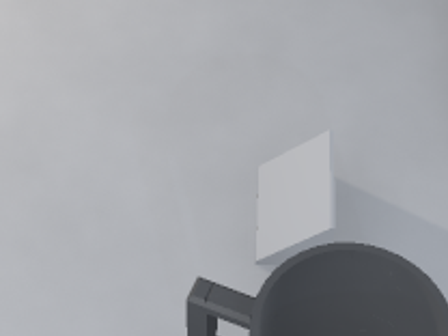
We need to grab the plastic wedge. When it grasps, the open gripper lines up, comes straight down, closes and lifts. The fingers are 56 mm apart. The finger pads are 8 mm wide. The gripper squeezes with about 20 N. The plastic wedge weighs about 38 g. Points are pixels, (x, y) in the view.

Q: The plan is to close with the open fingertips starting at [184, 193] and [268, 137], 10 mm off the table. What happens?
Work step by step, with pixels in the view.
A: Way in: clear.
Between the pads: nothing. They close 8 mm to the side of it.
Answer: The fingers miss it, and close on air.
